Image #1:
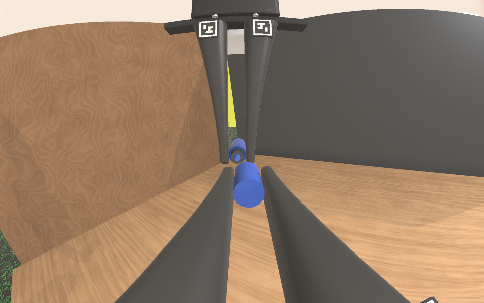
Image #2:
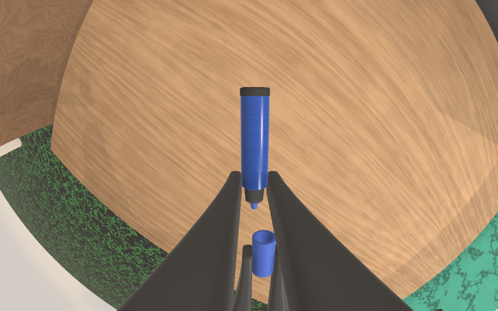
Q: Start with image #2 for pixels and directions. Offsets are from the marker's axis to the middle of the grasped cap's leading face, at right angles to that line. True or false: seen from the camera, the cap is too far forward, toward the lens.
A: False
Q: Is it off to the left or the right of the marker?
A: right
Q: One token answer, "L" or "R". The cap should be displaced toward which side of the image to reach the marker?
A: L
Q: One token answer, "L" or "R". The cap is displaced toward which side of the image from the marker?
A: R
